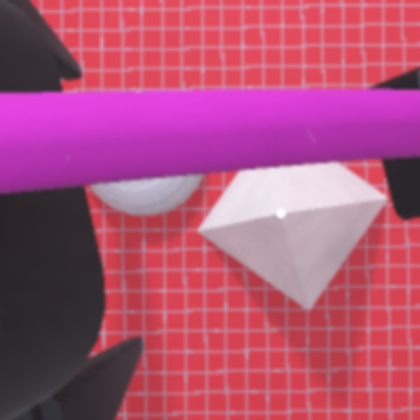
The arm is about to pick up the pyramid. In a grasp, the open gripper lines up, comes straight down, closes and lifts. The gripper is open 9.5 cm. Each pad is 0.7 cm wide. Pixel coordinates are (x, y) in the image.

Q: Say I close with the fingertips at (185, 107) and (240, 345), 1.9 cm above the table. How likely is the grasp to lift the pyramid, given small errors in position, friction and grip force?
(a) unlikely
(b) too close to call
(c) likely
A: a
